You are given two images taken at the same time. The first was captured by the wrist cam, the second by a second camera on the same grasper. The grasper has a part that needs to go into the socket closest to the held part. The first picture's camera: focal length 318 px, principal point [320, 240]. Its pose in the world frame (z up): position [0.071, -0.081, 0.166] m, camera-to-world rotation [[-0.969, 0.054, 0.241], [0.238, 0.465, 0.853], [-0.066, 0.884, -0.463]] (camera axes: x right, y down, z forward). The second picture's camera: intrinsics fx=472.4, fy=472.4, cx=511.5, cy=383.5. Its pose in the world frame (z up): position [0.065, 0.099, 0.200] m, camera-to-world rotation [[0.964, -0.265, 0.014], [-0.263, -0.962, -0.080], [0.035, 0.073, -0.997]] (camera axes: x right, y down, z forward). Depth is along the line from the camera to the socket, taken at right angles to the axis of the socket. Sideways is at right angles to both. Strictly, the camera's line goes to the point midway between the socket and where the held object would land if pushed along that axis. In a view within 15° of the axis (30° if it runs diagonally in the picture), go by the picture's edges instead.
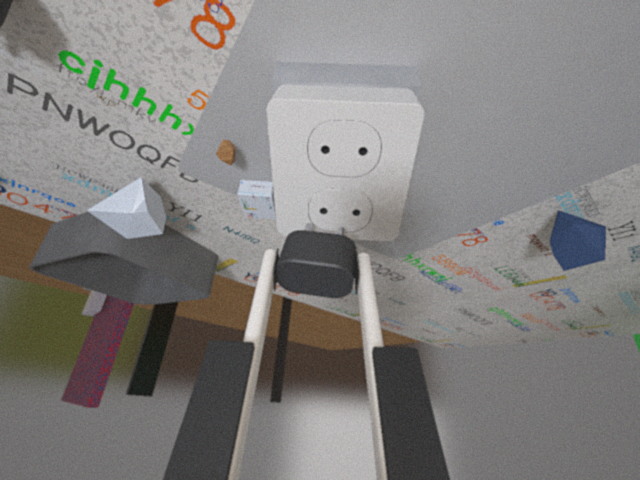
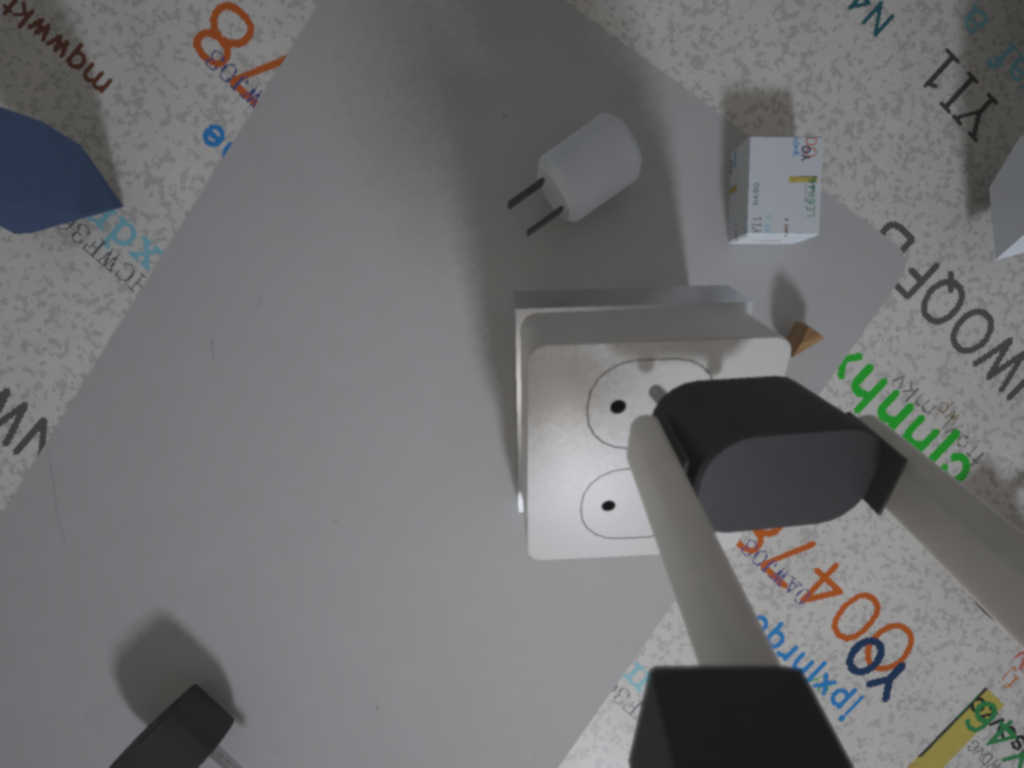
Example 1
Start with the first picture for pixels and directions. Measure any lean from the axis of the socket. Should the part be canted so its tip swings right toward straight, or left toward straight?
Left
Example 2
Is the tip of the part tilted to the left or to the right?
The tip is tilted to the right.
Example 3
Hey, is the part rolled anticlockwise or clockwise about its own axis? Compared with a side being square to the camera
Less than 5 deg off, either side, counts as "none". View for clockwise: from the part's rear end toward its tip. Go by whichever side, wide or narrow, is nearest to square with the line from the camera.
Anticlockwise
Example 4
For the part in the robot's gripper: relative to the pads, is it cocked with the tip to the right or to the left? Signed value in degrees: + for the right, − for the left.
+7
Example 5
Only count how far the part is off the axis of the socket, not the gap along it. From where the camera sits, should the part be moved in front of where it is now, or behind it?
in front
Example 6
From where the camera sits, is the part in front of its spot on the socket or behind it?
behind
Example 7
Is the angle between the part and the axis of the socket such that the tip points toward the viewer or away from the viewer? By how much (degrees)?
Toward, 2 deg
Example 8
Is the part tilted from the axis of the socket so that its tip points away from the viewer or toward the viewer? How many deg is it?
Toward, 2 deg
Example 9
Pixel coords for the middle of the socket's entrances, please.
[339, 211]
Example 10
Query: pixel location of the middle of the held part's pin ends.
[325, 227]
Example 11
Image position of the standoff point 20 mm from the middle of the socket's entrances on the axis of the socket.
[339, 233]
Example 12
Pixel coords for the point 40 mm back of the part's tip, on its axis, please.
[314, 277]
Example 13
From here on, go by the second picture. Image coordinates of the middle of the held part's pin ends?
[688, 388]
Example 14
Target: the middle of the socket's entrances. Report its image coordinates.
[650, 405]
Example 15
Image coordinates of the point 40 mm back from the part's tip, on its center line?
[781, 476]
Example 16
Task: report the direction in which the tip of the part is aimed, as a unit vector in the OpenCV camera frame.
[-0.13, -0.43, 0.89]
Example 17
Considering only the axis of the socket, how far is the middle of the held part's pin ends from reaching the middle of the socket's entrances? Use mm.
5.0 mm
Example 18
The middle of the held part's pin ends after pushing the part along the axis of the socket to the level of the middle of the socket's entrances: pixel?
[681, 380]
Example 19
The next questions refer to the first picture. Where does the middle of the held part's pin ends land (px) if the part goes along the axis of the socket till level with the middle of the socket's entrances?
[325, 222]
